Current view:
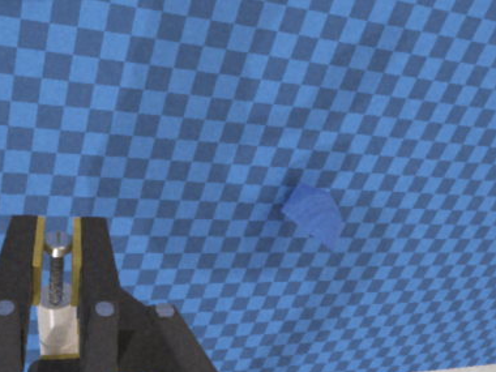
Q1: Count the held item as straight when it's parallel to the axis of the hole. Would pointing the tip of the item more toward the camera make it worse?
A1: No
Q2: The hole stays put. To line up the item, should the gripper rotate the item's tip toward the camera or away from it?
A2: Rotate the tip 4.4° toward the camera.
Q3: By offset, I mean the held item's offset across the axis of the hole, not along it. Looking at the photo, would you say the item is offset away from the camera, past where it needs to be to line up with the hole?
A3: No
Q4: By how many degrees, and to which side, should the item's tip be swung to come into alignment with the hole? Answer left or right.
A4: 4.7 degrees, right
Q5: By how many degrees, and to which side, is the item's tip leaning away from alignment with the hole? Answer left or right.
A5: 4.7 degrees, left
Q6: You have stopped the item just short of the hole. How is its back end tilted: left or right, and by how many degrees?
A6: Right, 4.7°
